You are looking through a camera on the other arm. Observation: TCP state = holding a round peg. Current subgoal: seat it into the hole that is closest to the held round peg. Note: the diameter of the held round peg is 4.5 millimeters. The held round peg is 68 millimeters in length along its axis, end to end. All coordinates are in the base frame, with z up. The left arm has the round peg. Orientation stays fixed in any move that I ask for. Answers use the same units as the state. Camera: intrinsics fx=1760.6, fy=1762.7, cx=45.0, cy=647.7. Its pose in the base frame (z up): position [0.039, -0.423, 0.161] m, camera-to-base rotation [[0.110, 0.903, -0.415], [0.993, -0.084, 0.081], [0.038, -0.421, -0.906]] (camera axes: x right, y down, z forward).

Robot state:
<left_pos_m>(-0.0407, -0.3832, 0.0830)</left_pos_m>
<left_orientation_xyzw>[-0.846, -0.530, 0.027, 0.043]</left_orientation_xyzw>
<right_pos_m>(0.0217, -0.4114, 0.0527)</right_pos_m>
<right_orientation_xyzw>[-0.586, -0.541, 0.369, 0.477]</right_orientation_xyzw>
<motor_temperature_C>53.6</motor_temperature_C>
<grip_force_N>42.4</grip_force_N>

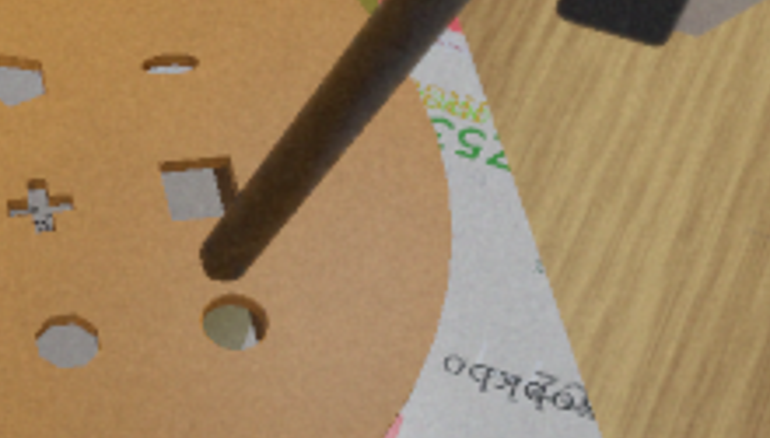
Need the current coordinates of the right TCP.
(0.0217, -0.4114, 0.0527)
